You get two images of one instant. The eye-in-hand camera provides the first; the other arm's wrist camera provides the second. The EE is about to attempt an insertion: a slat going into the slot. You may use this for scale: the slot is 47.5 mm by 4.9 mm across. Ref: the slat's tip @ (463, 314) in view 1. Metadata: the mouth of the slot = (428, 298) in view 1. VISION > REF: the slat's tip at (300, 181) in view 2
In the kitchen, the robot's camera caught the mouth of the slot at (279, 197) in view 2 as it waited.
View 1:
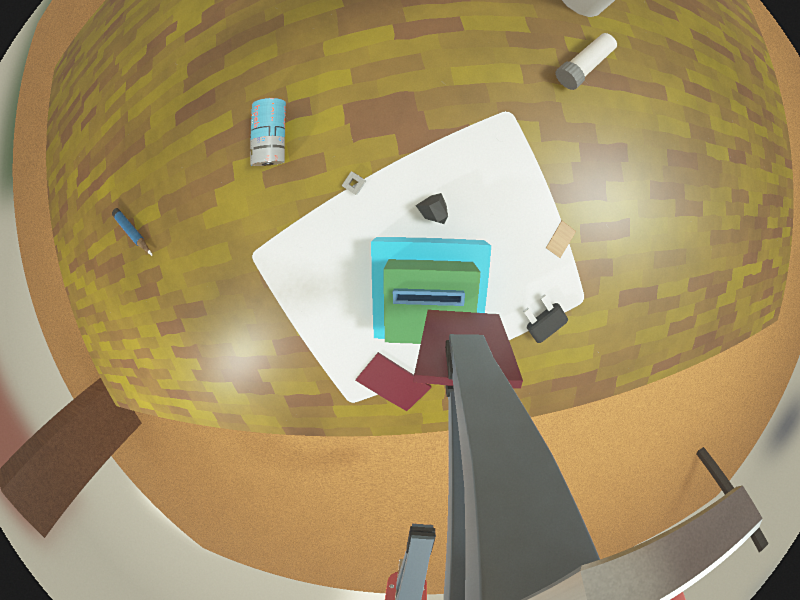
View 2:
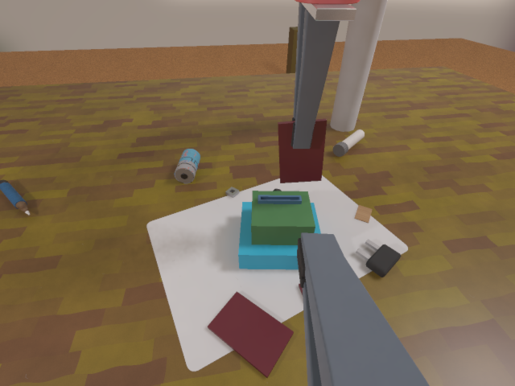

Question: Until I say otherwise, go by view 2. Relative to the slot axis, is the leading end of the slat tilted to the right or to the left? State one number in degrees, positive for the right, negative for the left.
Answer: +5
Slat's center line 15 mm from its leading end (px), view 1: (464, 324)
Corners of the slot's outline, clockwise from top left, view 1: (396, 294), (461, 296), (460, 302), (396, 300)
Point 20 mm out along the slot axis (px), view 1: (429, 308)
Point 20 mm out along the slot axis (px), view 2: (280, 185)
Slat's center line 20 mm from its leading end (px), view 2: (300, 166)
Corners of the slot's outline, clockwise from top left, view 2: (260, 196), (299, 196), (299, 199), (260, 199)
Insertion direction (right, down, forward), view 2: [-0.01, 0.76, 0.65]
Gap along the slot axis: 27 mm
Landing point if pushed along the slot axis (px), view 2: (297, 198)
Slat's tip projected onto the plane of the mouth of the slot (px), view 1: (458, 300)
